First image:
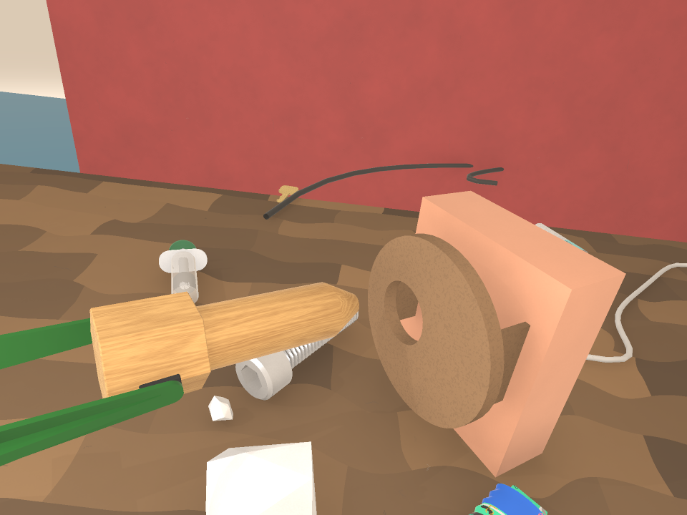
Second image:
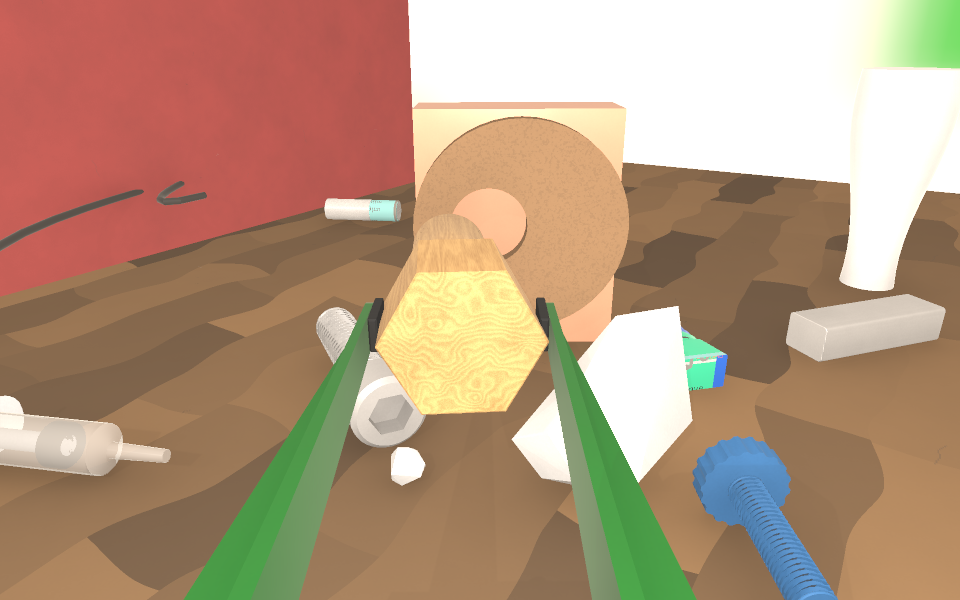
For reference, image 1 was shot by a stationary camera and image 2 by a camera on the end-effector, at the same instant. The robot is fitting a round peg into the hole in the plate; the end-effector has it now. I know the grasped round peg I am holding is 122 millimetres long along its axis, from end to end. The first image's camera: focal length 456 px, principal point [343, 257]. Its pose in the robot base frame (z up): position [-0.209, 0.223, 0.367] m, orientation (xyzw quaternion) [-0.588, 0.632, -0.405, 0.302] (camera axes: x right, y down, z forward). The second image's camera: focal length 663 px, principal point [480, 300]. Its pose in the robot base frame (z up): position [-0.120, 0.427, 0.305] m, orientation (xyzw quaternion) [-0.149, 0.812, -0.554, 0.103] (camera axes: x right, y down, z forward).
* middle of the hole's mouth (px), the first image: [402, 312]
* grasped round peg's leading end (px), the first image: [353, 303]
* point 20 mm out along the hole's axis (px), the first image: [370, 321]
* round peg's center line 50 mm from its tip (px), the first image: [268, 323]
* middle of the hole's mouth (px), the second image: [488, 226]
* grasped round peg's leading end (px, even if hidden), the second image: [447, 240]
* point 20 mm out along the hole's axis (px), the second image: [489, 238]
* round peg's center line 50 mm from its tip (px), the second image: [452, 270]
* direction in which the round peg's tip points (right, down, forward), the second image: [-0.08, -0.30, 0.95]
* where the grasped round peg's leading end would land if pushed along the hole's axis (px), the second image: [449, 228]
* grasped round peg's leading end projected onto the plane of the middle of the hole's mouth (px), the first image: [384, 296]
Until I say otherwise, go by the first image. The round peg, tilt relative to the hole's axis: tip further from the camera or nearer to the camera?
further
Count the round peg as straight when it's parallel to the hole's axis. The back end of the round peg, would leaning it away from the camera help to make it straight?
Yes
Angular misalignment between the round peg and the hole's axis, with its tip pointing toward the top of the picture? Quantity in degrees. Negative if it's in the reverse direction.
0
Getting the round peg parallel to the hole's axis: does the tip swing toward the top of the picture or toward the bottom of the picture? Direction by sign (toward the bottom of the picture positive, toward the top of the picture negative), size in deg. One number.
0
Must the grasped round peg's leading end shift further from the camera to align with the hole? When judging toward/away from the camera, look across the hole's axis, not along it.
no
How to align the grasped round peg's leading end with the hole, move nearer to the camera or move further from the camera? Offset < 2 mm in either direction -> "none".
nearer
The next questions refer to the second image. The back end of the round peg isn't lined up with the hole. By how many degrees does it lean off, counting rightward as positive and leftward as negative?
+4°
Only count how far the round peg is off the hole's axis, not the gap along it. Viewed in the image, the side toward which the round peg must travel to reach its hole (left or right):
Right
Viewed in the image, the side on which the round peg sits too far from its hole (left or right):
Left
